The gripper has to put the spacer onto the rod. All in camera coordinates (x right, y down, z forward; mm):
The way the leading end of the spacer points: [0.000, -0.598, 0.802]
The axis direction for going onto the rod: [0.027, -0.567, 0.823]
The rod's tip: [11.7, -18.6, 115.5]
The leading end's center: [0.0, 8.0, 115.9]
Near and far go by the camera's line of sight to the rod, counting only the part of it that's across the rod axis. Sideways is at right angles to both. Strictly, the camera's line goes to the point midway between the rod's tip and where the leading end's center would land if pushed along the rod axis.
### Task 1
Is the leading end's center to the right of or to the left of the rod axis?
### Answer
Left

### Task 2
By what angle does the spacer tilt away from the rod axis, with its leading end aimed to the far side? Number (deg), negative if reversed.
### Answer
-2

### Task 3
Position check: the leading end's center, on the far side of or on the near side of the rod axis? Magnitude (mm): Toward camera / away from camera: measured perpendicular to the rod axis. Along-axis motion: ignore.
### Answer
Far side, 21 mm

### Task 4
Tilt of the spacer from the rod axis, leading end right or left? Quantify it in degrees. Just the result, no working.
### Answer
Left, 1°
